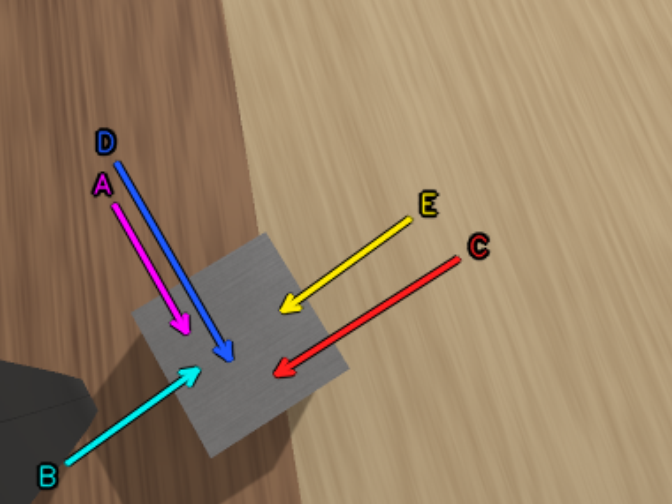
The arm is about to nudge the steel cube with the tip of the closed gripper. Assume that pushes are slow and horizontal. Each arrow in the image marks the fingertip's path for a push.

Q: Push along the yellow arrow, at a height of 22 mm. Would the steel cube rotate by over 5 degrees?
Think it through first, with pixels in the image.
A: The push goes from [409, 219] to [283, 310].
In the image, it goes mostly left.
The center of mass is at [239, 340].
The push's line passes through the center of mass.
Pushing left, through the center of mass, slides it with almost no turn.
Answer: No.
